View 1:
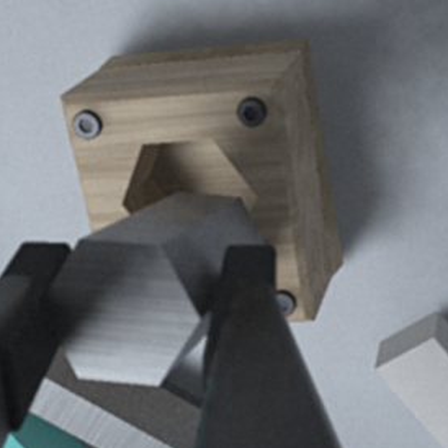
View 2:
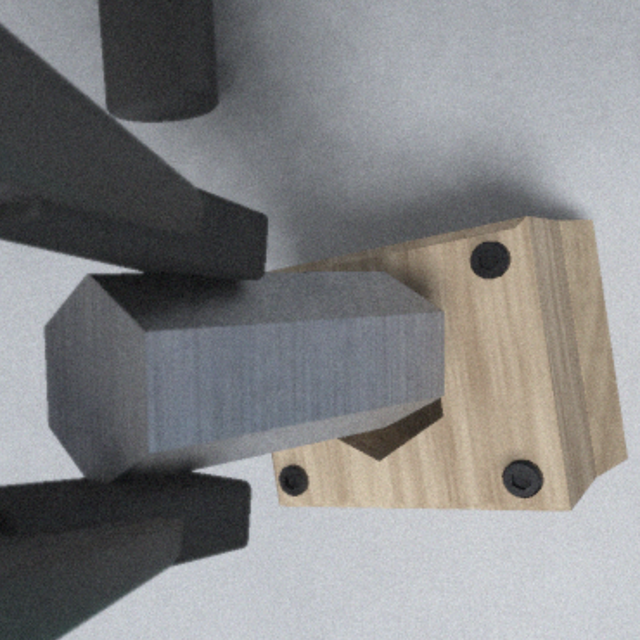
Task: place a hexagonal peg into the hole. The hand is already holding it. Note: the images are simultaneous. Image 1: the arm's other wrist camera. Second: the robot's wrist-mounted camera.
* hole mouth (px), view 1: (188, 200)
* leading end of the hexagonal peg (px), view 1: (208, 248)
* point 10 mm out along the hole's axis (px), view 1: (172, 219)
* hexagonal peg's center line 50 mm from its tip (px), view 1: (123, 309)
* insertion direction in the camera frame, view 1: [0.16, -0.42, 0.89]
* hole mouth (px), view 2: (366, 379)
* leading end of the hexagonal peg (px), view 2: (384, 350)
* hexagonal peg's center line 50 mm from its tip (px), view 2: (108, 382)
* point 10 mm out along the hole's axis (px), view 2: (339, 388)
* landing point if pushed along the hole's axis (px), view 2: (403, 345)
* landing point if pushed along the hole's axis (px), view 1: (218, 233)

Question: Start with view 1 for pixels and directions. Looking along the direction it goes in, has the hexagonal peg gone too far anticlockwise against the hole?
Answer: No

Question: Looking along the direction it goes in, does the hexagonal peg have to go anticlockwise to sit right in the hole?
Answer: Yes

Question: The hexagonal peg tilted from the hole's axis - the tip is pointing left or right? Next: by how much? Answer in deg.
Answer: left, 2°

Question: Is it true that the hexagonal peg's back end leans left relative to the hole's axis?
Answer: no

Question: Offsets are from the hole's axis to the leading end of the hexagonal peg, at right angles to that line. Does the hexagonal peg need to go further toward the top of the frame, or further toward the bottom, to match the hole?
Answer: Further toward the top

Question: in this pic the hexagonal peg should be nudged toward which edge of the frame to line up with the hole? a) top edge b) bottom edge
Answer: a

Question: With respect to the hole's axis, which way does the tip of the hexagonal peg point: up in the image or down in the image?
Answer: down

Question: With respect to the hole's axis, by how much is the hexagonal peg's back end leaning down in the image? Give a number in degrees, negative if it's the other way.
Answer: -13

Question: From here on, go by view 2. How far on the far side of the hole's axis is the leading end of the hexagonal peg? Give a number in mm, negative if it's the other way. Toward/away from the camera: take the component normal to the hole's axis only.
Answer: -8.0

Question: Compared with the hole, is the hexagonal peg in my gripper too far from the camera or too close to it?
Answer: It's too close to the camera.
